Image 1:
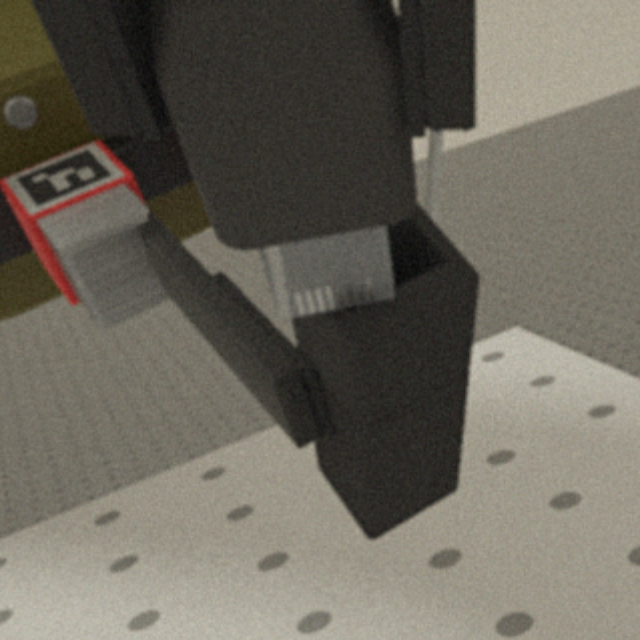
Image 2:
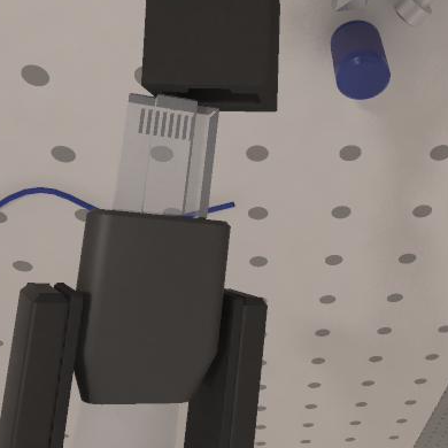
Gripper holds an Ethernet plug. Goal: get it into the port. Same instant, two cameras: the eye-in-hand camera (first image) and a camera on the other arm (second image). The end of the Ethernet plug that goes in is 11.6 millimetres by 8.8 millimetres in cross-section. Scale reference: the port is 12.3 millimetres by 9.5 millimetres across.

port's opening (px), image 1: (379, 262)
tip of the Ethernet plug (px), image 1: (332, 284)
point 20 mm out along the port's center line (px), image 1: (373, 112)
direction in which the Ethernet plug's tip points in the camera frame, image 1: [0.00, 0.44, 0.90]
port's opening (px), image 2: (215, 99)
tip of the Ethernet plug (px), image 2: (172, 104)
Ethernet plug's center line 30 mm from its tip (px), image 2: (144, 332)
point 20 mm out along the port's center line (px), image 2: (208, 249)
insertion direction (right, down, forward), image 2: [0.02, -0.99, 0.12]
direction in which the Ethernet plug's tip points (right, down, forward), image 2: [0.09, -0.99, 0.13]
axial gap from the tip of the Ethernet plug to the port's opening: 0.8 mm
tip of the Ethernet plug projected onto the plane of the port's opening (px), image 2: (172, 99)
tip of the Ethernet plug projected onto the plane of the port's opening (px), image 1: (333, 288)

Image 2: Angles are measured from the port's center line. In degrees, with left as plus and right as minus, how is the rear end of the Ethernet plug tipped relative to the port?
+4°

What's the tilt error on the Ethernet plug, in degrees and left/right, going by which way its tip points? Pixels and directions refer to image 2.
4° right

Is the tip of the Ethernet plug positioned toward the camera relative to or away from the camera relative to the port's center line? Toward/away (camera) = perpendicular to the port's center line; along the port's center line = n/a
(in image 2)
away

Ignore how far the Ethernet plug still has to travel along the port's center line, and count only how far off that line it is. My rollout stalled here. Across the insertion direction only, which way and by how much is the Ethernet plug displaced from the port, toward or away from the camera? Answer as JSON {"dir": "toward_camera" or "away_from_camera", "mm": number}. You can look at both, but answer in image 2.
{"dir": "away_from_camera", "mm": 1.6}

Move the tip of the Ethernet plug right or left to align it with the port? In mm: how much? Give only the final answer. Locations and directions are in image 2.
right, 5.6 mm

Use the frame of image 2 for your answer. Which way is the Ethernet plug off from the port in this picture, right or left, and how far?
Left, 5.6 mm

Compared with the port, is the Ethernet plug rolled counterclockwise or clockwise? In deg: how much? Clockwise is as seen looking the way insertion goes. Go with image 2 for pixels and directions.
clockwise, 22 degrees

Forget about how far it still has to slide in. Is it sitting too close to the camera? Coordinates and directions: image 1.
Yes

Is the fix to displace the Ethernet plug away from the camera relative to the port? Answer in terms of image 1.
Yes
